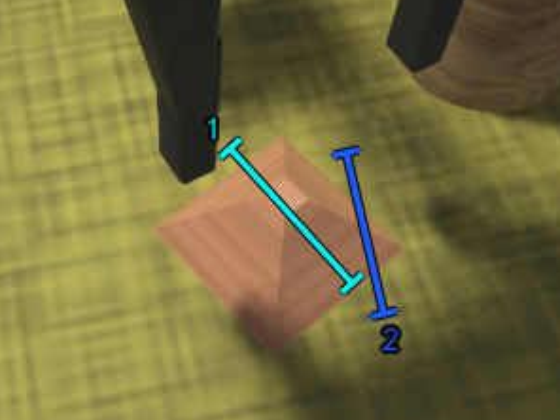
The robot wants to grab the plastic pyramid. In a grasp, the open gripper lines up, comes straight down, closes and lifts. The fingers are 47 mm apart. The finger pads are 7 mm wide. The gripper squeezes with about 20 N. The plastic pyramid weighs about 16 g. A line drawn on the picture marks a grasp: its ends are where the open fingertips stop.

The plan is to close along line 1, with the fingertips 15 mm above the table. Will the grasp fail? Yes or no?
Yes
